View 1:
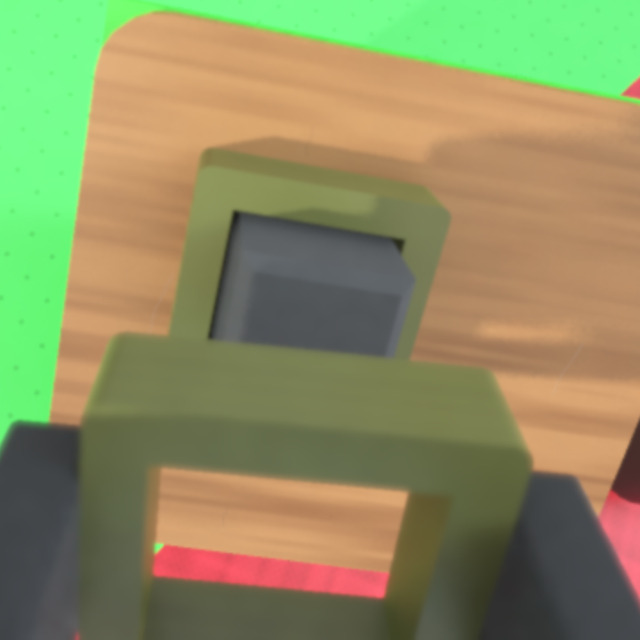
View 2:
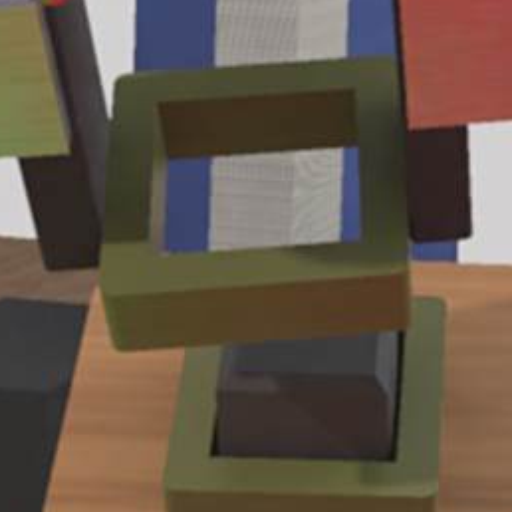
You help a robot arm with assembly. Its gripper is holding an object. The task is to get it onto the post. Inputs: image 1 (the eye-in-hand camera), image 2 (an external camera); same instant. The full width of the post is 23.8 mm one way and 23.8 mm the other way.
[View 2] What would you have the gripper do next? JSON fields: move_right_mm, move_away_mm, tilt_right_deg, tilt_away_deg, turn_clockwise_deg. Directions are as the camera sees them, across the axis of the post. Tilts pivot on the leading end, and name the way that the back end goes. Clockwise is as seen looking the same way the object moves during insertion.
{"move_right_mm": 5.7, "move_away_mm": 5.1, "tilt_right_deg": 4, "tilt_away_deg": 5, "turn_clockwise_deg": 5}
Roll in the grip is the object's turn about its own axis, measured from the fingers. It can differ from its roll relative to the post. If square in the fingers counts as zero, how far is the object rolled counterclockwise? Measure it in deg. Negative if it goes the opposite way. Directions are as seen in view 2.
0.0
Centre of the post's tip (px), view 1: x=312, y=350
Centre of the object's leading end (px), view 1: x=282, y=498
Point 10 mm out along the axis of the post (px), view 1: x=322, y=390
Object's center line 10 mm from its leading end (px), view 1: x=283, y=576
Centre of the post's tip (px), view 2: x=309, y=319
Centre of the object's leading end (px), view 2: x=264, y=227
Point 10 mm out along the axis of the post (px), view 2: x=307, y=269
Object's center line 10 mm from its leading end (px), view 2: x=256, y=177
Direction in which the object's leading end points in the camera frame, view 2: [-0.01, 0.74, 0.68]
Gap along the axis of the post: 23.5 mm
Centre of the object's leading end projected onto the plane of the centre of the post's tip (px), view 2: x=269, y=348
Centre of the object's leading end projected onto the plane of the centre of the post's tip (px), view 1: x=267, y=381
